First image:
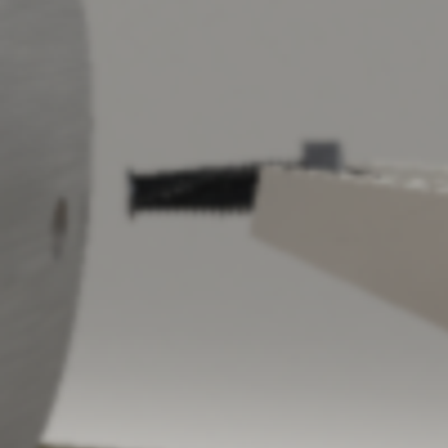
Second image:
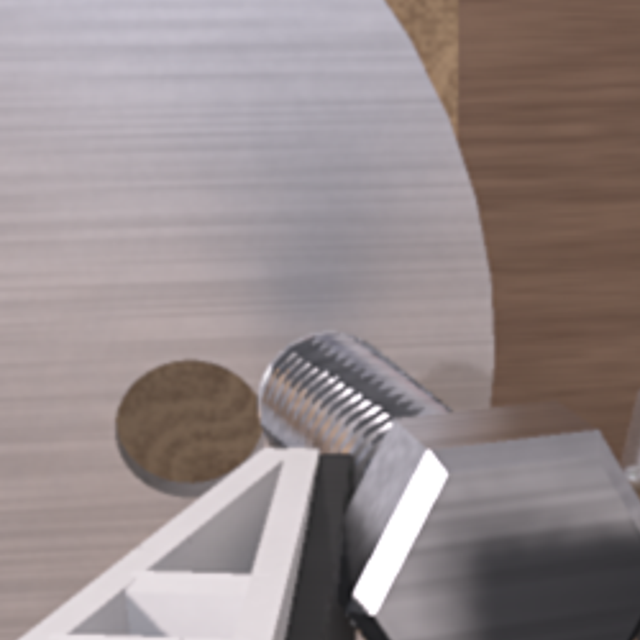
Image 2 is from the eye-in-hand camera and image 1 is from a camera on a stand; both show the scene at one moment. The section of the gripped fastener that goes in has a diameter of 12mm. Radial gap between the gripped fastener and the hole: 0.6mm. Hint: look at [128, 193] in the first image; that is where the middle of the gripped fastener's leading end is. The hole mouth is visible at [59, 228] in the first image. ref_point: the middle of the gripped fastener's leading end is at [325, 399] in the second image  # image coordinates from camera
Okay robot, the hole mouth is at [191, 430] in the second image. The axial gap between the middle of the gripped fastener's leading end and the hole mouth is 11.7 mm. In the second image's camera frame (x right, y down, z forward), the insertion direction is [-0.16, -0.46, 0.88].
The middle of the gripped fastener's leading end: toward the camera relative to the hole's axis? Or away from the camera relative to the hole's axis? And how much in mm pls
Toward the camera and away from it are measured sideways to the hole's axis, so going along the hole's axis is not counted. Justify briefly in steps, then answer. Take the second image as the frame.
The second image: tip at [325, 399], hole at [191, 430]
The first image: tip at [128, 193], hole at [59, 228]
Let g be the gap along the axis, d the offset away from the second image's camera, and s the offset to the right in the second image
s ≈ 11.5 mm
In the second image it looks -2.1 mm out along the axis: 0.4 g + 0.92 d - 0.08 s = -2.1
In the first image it looks 13.7 mm out along the axis: 0.97 g + 0.05 d + 0.23 s = 13.7
Solving: g = 11.7 mm, d = -6.4 mm
So: Toward, 6.4 mm
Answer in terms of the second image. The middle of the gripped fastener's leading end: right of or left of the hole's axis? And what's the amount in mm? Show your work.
Tip at [325, 399], hole at [191, 430]
Gap along the axis ≈ 11.7 mm
Pushed straight in, it lands at [314, 348]
Its miss has a component of 132.6 px right
Scale that way ≈ 11.5 px/mm
Offset = 132.6 / 11.5 = 11.5 mm
So: Right, 11.5 mm
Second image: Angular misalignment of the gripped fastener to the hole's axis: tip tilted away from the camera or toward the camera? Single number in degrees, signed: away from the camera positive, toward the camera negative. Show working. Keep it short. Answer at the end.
Tip at [325, 399]
30 mm back along its center line: [440, 512]
If it were straight, that would be at [360, 568]
The difference has a component of 40.4 px toward the camera
At about 13.1 px/mm, that's 40.4 / 13.1 = 3.1 mm
Its rear end leans asin(3.1 / 30) = 6° that way, so its tip points away from the camera
So: 6
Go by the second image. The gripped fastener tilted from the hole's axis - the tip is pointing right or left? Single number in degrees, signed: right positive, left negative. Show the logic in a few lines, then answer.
Tip at [325, 399]
30 mm back along its center line: [440, 512]
If it were straight, that would be at [360, 568]
The difference has a component of 85.5 px right
At about 14.7 px/mm, that's 85.5 / 14.7 = 5.8 mm
Its rear end leans asin(5.8 / 30) = 11° that way, so its tip points left
So: -11
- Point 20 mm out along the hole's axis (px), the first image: [153, 237]
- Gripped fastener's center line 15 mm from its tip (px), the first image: [199, 190]
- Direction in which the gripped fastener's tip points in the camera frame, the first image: [-1.00, 0.05, -0.04]
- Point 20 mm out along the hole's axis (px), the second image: [195, 530]
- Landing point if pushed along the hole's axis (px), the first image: [74, 189]
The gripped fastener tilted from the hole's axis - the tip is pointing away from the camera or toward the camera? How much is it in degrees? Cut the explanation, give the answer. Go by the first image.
Toward, 10°
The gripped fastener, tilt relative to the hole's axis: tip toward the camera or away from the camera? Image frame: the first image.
Toward
